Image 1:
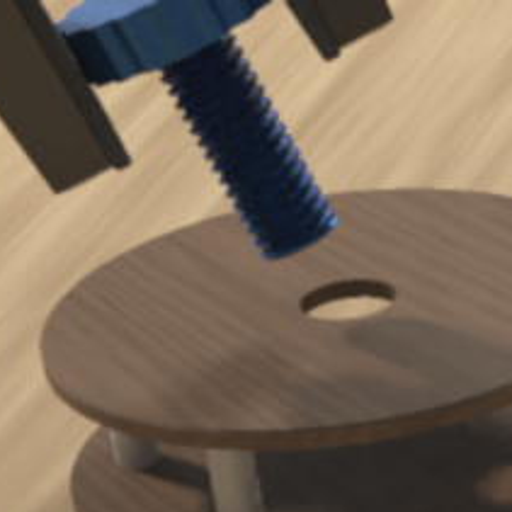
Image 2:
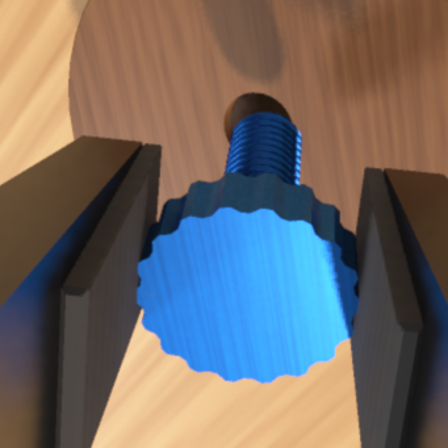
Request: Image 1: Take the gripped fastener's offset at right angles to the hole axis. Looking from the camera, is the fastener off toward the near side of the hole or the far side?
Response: Near side
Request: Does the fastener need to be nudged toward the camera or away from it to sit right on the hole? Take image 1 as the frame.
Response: Away from it
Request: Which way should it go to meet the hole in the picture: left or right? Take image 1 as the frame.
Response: Right
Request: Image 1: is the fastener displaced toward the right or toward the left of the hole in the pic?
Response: toward the left
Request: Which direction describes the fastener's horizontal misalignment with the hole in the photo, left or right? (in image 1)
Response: Left
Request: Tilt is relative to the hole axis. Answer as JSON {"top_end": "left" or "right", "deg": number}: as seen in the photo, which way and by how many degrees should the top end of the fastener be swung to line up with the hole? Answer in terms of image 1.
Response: {"top_end": "right", "deg": 19}
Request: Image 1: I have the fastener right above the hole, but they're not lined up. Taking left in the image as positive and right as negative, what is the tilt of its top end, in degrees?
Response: 19°
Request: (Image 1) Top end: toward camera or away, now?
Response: away
